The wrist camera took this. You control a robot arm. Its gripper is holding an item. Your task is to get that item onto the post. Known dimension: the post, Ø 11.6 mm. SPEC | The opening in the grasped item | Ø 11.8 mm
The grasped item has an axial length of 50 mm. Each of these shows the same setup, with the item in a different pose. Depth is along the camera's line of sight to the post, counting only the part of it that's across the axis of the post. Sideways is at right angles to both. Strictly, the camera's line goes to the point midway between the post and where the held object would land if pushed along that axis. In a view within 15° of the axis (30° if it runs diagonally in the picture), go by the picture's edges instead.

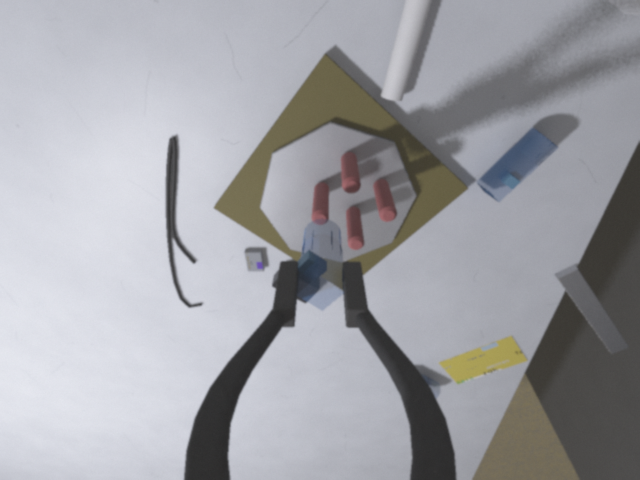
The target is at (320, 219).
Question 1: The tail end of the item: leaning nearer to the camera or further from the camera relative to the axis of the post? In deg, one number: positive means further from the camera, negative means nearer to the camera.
0
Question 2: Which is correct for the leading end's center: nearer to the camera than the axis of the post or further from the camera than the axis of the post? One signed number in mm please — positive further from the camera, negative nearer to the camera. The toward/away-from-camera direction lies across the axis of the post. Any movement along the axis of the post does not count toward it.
-3
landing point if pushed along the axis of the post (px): (323, 214)
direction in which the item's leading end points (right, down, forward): [0.03, -0.58, 0.81]

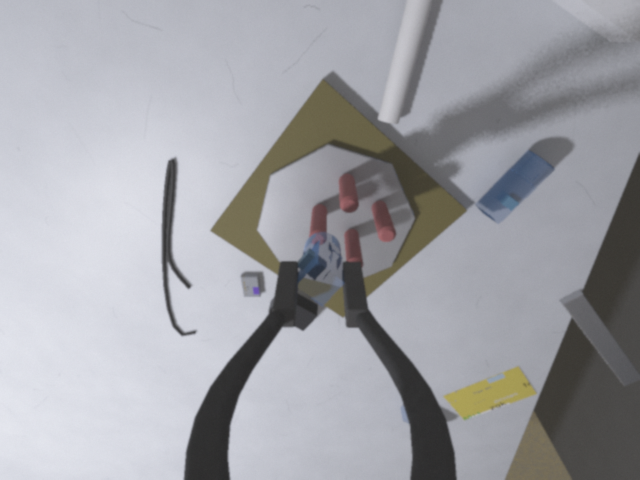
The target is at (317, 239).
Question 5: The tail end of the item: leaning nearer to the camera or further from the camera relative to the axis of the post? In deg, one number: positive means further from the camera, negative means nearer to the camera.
-12
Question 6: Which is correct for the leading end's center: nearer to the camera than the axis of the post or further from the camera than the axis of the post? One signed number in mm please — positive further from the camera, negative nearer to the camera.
0
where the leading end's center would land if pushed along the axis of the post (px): (322, 239)
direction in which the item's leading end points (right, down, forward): [0.04, -0.31, 0.95]

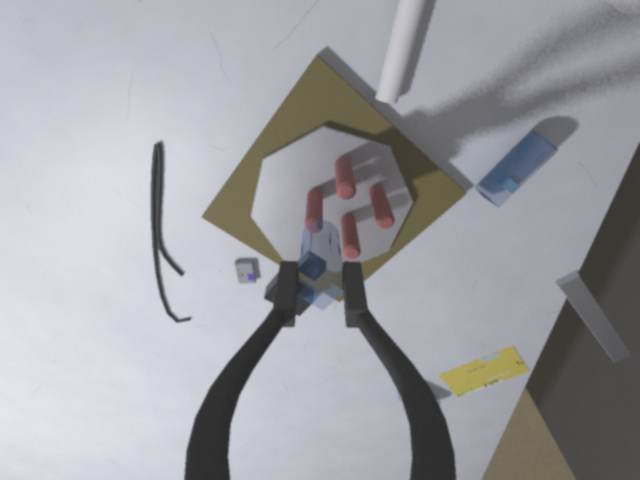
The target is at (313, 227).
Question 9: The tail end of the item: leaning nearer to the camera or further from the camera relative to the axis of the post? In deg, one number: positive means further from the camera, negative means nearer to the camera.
0
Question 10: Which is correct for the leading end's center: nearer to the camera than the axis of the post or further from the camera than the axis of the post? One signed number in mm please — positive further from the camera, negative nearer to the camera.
0
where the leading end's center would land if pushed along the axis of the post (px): (320, 227)
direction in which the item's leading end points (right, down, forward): [0.01, -0.56, 0.83]

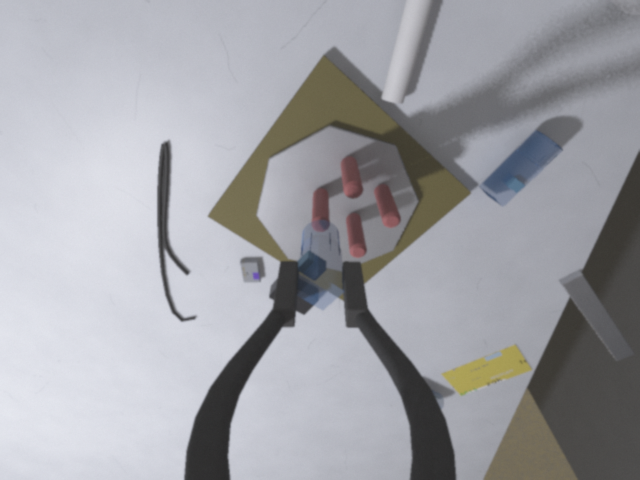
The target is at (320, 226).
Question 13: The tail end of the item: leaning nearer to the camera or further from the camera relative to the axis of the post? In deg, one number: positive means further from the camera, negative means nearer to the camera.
0
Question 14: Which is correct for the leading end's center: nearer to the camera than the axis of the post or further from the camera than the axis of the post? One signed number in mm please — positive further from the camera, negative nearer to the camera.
0
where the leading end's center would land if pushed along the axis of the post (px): (320, 226)
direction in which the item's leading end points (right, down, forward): [0.01, -0.56, 0.83]

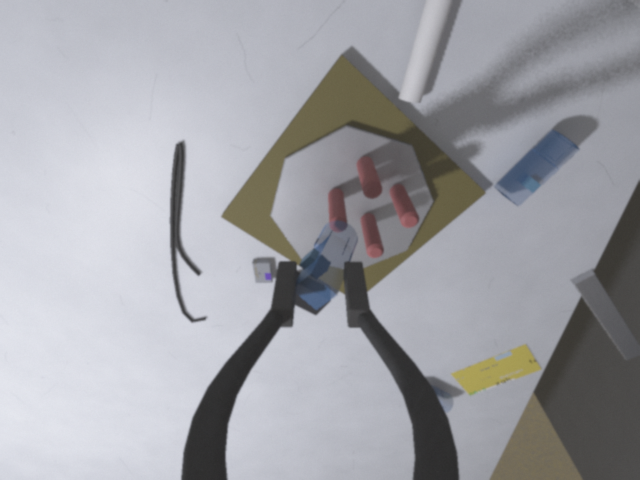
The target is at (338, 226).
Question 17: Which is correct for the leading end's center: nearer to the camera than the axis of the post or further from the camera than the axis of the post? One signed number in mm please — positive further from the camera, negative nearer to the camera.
0
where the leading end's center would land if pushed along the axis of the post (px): (338, 226)
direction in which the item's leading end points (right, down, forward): [0.29, -0.54, 0.79]

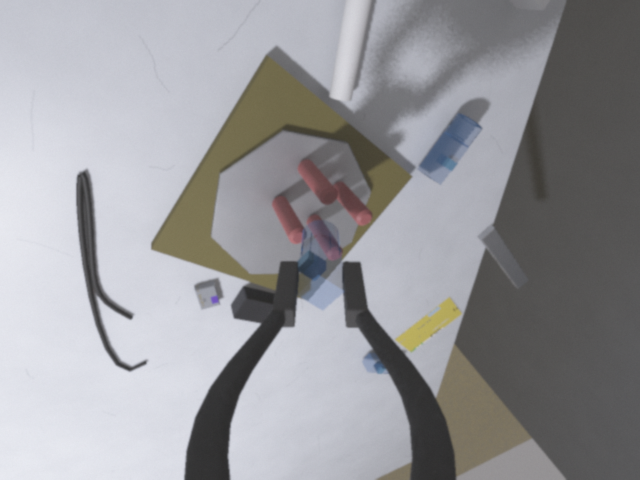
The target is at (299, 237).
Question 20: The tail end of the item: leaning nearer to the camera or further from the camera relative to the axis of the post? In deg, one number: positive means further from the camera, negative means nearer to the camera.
-12
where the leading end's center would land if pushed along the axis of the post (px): (318, 231)
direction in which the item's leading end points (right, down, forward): [0.01, -0.56, 0.83]

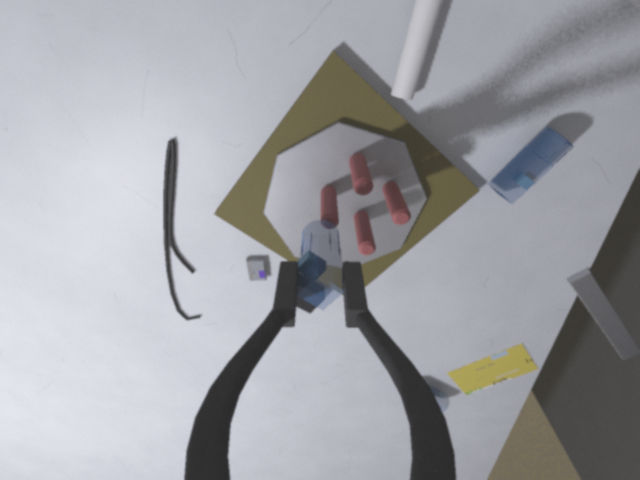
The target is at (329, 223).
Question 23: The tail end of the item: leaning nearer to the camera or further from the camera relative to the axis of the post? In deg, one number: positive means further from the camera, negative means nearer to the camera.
0
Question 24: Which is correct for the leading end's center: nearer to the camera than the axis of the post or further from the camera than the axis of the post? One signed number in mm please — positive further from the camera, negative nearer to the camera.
+2
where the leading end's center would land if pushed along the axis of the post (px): (320, 226)
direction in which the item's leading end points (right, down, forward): [0.01, -0.56, 0.83]

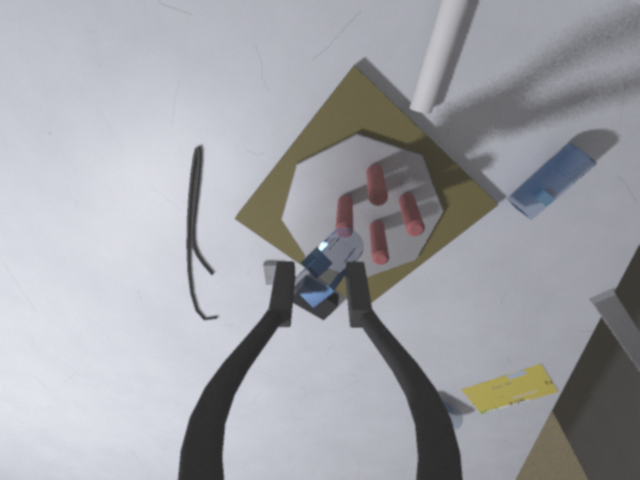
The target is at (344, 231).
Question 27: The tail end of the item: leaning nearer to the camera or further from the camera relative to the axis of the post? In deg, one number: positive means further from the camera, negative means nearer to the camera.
-7
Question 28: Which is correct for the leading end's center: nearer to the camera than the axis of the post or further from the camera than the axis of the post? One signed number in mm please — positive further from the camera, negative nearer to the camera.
0
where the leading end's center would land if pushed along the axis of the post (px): (346, 231)
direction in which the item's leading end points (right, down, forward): [0.40, -0.40, 0.82]
